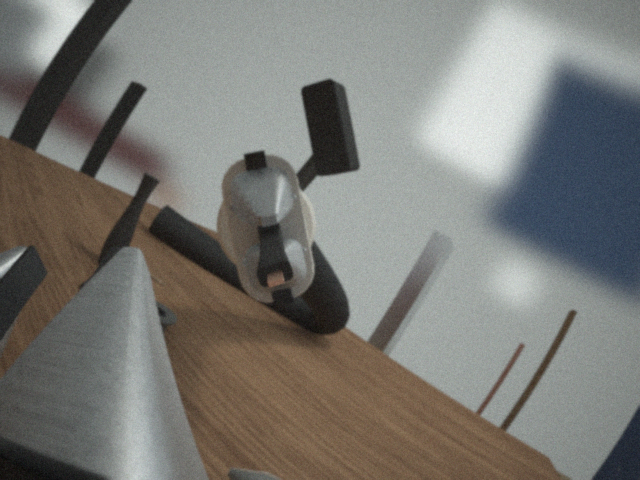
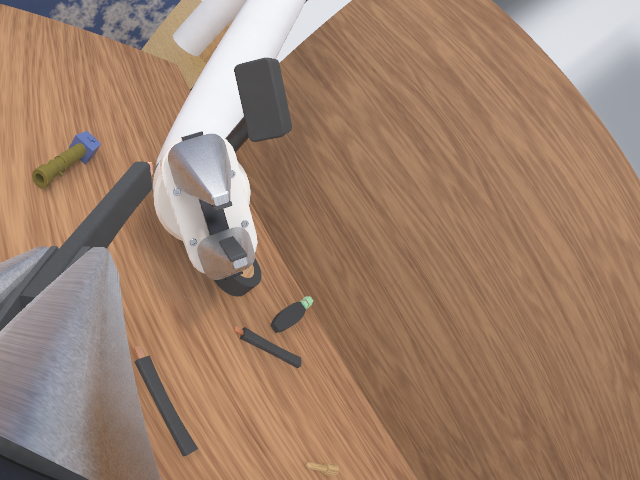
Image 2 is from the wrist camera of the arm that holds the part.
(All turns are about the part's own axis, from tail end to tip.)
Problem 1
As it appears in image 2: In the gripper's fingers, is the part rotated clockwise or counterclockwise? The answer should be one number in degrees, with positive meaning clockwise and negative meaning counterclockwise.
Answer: 6.5
